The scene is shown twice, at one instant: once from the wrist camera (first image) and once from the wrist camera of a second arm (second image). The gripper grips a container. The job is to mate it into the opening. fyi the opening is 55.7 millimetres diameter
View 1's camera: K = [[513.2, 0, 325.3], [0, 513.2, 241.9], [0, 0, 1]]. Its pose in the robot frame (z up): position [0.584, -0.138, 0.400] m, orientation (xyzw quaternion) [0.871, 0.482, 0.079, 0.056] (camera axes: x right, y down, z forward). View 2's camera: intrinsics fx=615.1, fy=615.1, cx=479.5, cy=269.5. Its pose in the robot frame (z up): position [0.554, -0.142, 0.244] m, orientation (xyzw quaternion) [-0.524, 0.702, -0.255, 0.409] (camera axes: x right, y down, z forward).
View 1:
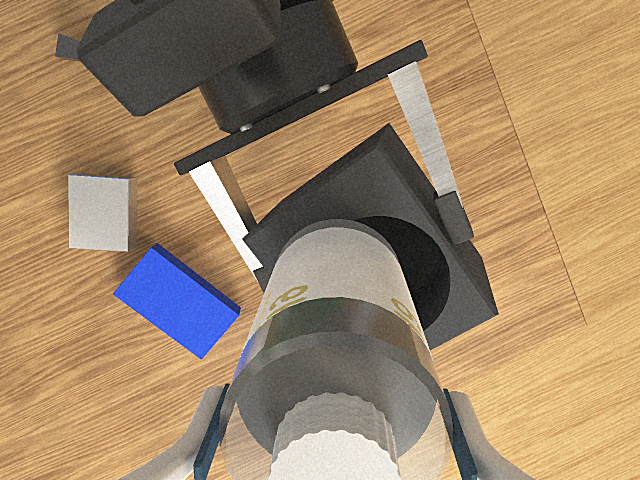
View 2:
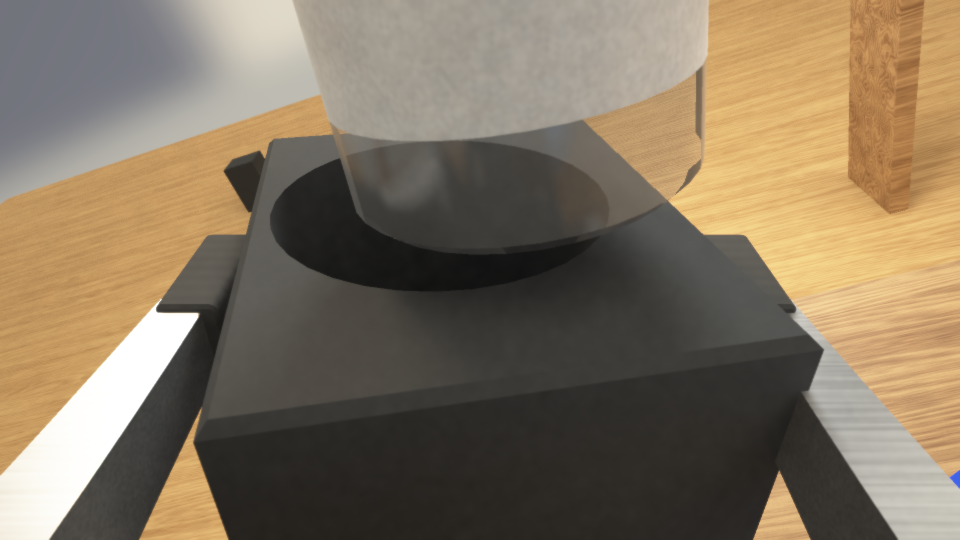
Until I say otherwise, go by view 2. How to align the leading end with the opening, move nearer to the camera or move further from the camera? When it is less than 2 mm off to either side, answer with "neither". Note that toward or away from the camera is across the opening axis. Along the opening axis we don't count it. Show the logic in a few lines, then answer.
View 2: leading end at [523, 173], opening at [441, 198]
View 1: leading end at [337, 279], opening at [380, 281]
Let g be the gap along the axis, d the offset away from view 2's camera, and s the offset to the right in view 2
s ≈ 12.9 mm
In view 2 it looks 3.2 mm out along the axis: 0.9 g + 0.43 d - 0.03 s = 3.2
In view 1 it looks 2.4 mm out along the axis: 0.4 g + 0.76 d + 0.51 s = 2.4
Solving: g = 8.8 mm, d = -10.1 mm
So: Further
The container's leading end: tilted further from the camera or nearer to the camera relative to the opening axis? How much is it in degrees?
1° nearer
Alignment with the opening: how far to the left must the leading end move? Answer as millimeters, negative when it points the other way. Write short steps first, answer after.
Leading end at [523, 173], opening at [441, 198]
Gap along the axis ≈ 8.9 mm
Pushed straight in, it lands at [522, 227]
Its miss has a component of 80.2 px to the right
Scale that way ≈ 6.2 px/mm
Offset = 80.2 / 6.2 = 12.9 mm
So: +12.9
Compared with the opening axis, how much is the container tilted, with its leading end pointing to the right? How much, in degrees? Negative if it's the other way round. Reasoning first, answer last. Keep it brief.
Leading end at [523, 173]
20 mm back along its center line: [504, 31]
If it were straight, that would be at [528, 30]
The difference has a component of 24.6 px to the left
At about 7.72 px/mm, that's 24.6 / 7.72 = 3.2 mm
Its back end leans asin(3.2 / 20) = 9° that way, so its leading end points to the right
So: +9
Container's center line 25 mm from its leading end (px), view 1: [337, 304]
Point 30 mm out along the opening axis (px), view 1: [373, 315]
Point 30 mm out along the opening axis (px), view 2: [433, 7]
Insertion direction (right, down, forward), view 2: [0.01, 0.85, 0.53]
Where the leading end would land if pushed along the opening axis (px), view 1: [341, 270]
